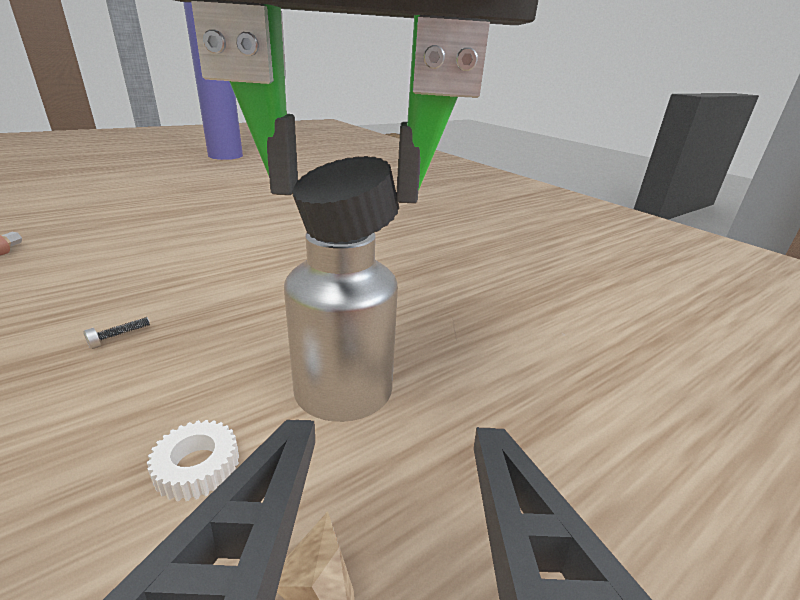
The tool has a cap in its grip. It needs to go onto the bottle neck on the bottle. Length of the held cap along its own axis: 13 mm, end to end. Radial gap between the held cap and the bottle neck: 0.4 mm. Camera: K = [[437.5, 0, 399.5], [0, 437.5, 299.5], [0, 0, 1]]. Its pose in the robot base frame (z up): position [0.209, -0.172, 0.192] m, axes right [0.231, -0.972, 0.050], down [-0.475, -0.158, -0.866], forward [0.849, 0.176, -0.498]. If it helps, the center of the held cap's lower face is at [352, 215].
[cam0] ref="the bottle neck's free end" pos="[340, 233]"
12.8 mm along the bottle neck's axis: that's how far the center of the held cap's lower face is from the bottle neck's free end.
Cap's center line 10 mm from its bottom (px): [343, 186]
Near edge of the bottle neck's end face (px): [340, 246]
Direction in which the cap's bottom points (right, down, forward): [0.19, 0.75, 0.63]
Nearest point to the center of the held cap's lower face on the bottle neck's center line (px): [340, 198]
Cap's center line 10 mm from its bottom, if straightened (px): [352, 183]
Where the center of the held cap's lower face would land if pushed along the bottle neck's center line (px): [352, 253]

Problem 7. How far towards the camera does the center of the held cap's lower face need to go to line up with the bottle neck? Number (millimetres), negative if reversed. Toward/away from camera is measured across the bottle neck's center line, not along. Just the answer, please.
-17.5

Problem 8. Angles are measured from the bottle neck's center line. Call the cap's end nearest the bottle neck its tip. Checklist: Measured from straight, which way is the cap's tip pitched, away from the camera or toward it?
The tip is pitched 9° away from the camera.

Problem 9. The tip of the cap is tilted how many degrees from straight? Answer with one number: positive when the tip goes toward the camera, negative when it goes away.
-9°

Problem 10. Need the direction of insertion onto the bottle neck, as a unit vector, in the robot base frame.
[0.00, 0.00, -1.00]

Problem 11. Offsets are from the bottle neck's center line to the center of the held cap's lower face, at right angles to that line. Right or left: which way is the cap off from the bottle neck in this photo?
It's off to the right.

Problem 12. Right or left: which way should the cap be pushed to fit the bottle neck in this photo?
It should be pushed to the left.

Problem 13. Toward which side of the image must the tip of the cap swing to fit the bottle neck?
Left

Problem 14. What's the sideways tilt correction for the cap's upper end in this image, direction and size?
Right, 15°

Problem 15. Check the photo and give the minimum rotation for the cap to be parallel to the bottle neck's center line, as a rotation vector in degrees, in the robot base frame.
[11, 13, 0]
